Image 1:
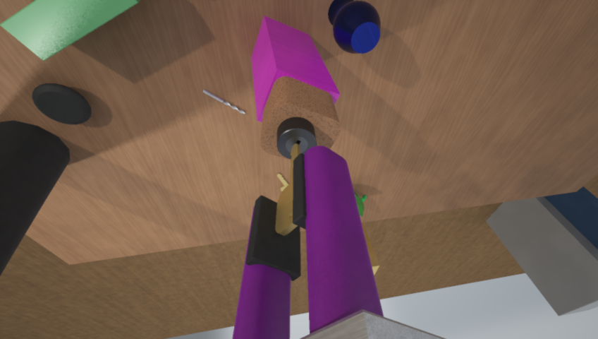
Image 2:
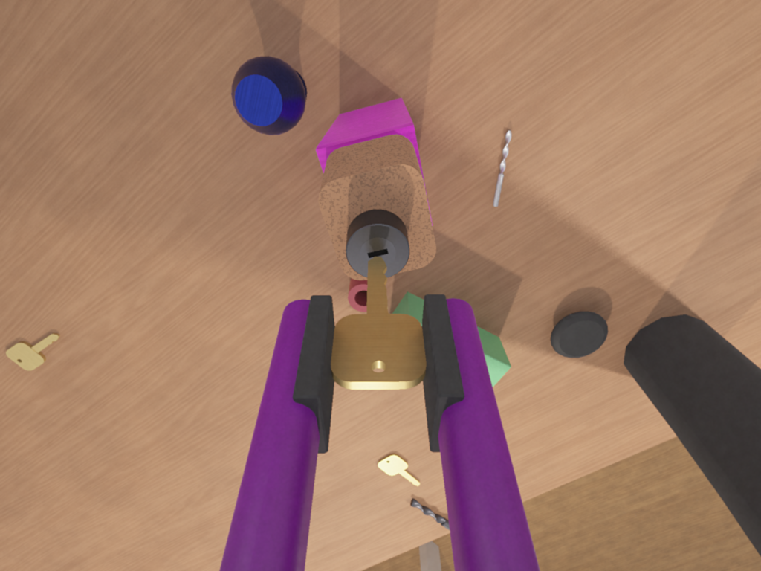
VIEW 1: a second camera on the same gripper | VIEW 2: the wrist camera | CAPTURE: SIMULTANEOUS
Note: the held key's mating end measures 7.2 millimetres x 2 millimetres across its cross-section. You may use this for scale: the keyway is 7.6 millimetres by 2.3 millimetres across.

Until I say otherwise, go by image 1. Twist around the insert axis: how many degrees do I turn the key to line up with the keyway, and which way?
14°, counterclockwise
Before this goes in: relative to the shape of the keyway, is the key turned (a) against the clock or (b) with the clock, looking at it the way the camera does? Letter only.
b
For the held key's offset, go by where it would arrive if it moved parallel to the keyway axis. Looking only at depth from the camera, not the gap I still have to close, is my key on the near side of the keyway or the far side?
It's on the near side.
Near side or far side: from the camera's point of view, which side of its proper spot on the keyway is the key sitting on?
Near side
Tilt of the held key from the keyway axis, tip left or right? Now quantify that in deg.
2° right
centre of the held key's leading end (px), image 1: (295, 145)
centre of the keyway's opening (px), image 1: (296, 145)
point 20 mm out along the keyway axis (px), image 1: (298, 168)
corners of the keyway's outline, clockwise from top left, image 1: (297, 140), (301, 141), (296, 150), (292, 149)
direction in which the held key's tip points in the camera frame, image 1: [-0.01, -0.65, 0.76]
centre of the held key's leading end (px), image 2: (378, 258)
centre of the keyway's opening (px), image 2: (377, 253)
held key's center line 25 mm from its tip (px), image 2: (378, 304)
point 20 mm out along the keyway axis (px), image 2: (379, 284)
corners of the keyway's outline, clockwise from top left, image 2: (367, 252), (387, 248), (388, 253), (368, 258)
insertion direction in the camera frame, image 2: [-0.03, -0.59, 0.81]
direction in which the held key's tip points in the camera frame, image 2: [-0.01, -0.65, 0.76]
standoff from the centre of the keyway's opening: 1.5 mm
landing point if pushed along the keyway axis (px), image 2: (377, 256)
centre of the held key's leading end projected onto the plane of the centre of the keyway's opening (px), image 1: (294, 144)
